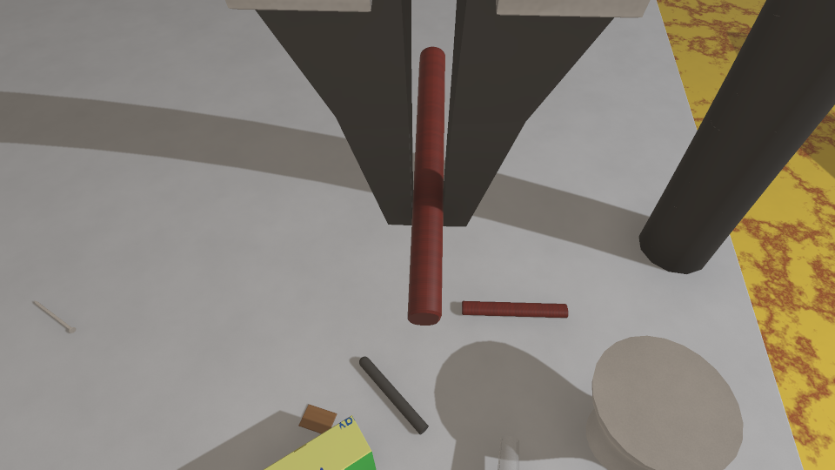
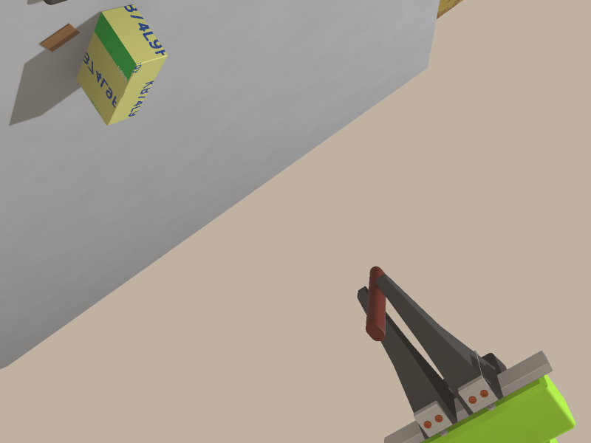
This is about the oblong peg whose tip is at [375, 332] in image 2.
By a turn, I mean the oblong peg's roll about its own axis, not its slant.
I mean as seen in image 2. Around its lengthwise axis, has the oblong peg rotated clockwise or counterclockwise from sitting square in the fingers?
counterclockwise

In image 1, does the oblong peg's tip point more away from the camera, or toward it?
away

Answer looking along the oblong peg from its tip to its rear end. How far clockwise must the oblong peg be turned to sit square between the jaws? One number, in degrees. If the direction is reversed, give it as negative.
+4
